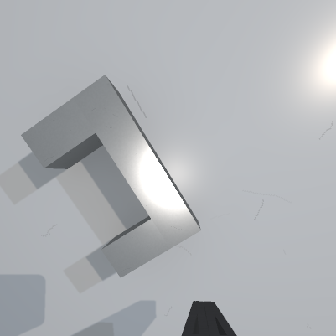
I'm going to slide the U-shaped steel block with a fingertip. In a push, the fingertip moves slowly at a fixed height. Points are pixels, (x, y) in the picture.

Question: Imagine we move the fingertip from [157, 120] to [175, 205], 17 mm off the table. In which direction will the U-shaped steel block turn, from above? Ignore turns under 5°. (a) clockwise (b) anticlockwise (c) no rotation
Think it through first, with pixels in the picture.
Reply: In the picture, it goes mostly down.
The center of mass is at [127, 178].
The push's line passes right of the center of mass.
Pushing down, right of the center of mass, turns it clockwise.
Answer: a
